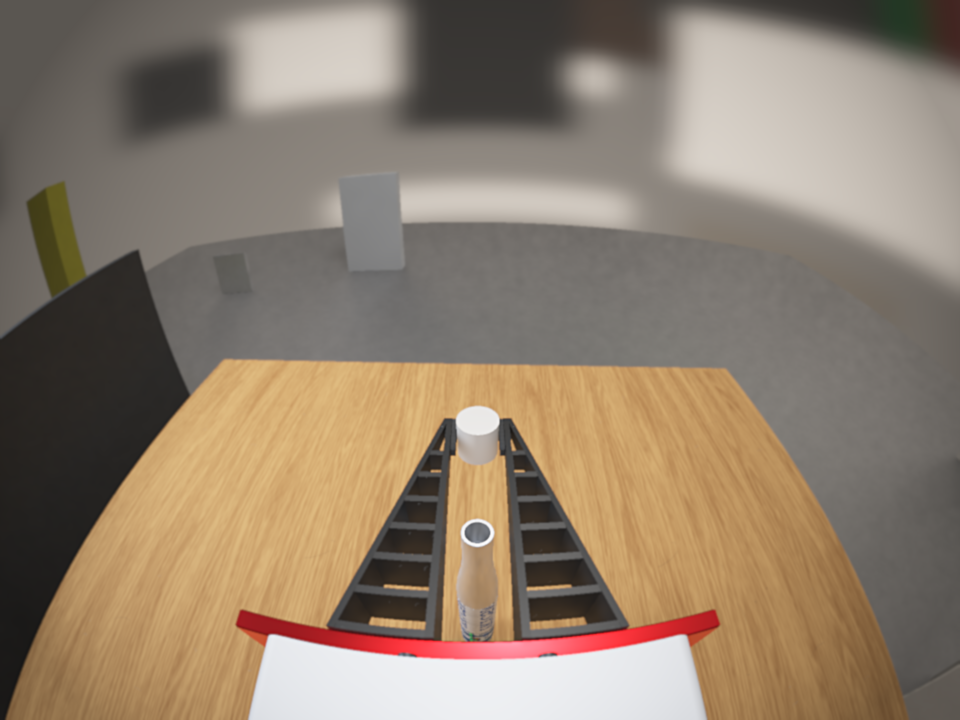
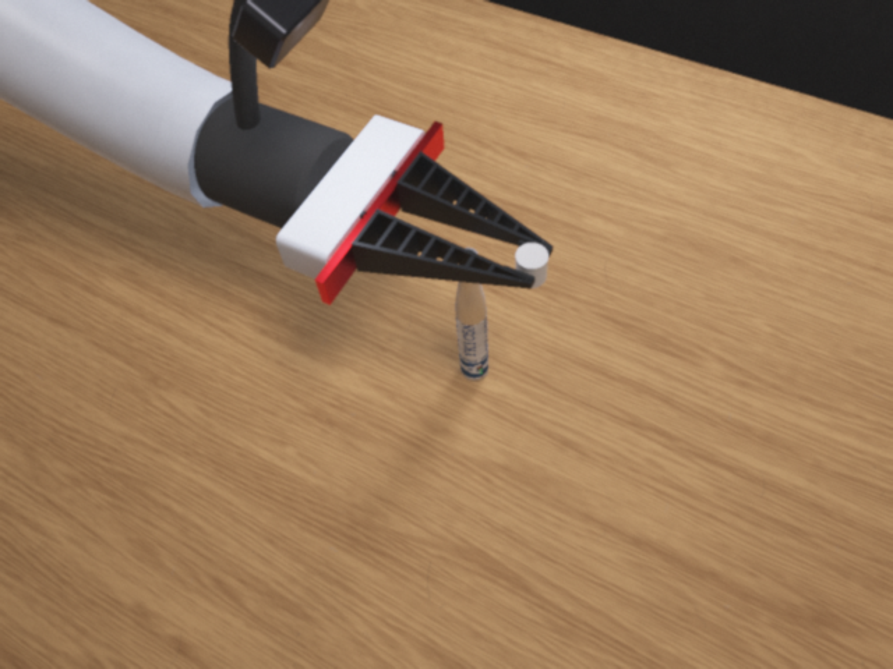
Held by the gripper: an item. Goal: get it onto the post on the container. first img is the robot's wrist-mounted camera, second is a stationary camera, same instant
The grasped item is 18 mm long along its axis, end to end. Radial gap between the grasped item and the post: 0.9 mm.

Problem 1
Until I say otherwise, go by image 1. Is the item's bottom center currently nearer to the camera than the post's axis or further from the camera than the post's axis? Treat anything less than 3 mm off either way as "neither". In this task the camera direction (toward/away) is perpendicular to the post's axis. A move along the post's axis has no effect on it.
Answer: further
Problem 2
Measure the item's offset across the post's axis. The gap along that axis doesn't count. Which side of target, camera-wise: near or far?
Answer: Far.
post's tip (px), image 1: [477, 532]
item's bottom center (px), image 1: [477, 450]
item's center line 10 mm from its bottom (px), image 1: [477, 434]
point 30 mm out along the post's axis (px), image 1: [477, 482]
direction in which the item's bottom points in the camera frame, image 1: [0.00, 0.84, 0.54]
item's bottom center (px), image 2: [530, 275]
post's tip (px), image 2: [467, 255]
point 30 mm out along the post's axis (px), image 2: [465, 221]
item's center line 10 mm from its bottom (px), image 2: [531, 264]
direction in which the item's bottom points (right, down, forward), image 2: [0.06, 0.54, 0.84]
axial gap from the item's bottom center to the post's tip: 3.8 mm
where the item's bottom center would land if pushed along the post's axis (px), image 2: [530, 280]
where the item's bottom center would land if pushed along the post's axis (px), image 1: [477, 456]
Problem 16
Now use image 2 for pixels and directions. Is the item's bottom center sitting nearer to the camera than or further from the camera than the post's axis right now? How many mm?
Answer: 17.7 mm nearer
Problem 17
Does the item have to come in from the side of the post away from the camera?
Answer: No
